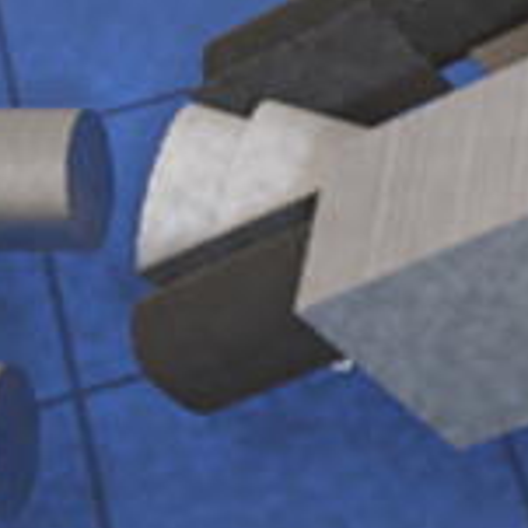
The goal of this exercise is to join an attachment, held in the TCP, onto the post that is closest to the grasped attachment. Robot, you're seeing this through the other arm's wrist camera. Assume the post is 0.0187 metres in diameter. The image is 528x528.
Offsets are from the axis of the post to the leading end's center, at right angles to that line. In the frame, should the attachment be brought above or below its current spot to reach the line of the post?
Above
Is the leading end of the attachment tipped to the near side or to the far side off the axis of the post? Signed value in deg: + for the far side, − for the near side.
-6
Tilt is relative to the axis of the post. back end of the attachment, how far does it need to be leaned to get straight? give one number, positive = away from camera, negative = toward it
-6°
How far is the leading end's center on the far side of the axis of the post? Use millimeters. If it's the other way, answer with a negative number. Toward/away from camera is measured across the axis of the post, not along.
+2
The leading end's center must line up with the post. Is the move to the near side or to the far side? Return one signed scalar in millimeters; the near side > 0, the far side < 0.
+2
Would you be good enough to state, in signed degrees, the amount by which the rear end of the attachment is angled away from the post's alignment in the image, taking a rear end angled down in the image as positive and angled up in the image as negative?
+16°
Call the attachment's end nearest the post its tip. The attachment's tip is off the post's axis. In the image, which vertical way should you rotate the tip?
Down
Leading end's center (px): (166, 190)
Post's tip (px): (90, 180)
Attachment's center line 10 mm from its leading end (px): (241, 211)
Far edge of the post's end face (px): (114, 180)
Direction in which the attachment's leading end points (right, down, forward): [-0.96, -0.27, -0.05]
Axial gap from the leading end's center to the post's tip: 10 mm
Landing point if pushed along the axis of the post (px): (95, 190)
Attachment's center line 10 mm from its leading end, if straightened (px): (241, 190)
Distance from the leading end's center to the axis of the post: 2 mm
